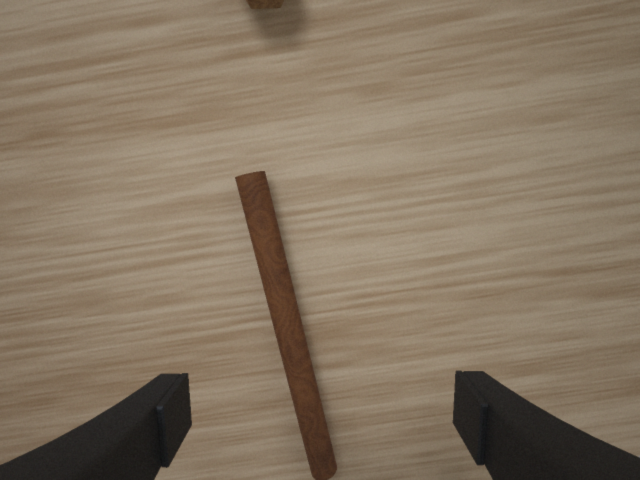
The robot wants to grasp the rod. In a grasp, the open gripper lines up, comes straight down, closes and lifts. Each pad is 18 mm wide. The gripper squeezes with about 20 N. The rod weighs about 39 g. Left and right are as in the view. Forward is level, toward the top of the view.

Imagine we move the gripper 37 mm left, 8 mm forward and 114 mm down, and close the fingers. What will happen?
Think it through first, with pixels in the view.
Open fingertips: (202, 277) and (327, 276)
Their height above the table: 16 mm
Way in: clear.
The fingers overlap it by 4 mm from their tips.
They meet a corner or a slope.
That's too steep for friction to hold.
Answer: It slips out of the fingers as they lift.

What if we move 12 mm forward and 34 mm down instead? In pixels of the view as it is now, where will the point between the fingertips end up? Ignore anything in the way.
(321, 318)

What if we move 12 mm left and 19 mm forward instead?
(281, 339)

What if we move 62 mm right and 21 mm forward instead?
(530, 334)

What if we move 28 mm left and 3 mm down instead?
(234, 391)

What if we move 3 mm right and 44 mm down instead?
(328, 335)

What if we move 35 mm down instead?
(321, 344)

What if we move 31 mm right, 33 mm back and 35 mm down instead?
(393, 418)

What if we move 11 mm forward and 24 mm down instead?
(321, 331)
